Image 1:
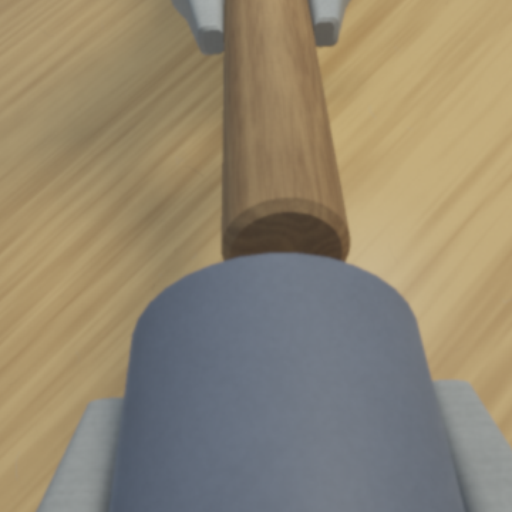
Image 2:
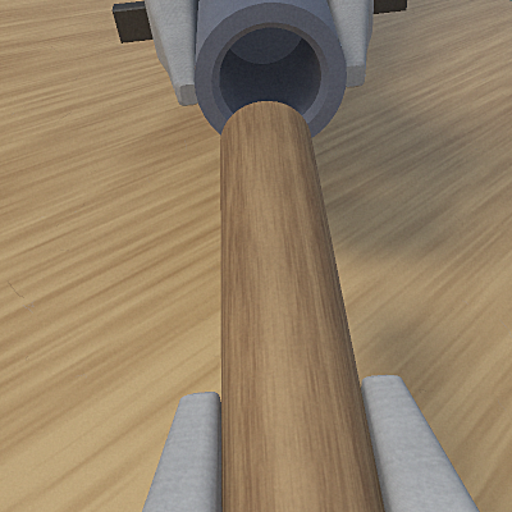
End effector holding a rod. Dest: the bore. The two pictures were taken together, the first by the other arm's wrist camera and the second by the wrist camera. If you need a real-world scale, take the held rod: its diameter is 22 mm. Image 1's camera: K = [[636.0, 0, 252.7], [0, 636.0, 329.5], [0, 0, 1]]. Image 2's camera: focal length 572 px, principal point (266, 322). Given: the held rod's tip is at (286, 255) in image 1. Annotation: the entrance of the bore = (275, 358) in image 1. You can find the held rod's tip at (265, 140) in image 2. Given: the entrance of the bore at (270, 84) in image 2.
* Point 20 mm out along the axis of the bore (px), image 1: (269, 260)
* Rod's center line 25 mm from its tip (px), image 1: (279, 166)
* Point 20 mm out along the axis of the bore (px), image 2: (275, 123)
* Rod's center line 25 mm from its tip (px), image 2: (271, 204)
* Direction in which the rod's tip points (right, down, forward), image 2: [-0.06, -0.75, 0.65]
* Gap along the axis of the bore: 23 mm
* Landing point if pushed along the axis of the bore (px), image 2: (260, 93)
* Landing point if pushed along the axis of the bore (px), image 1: (295, 366)
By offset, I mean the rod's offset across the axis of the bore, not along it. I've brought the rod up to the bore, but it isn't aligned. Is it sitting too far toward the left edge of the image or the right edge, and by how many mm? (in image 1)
The right edge, 3 mm
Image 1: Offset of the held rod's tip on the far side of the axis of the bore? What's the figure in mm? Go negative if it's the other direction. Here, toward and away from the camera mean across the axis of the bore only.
2
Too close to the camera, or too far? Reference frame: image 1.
Too far.
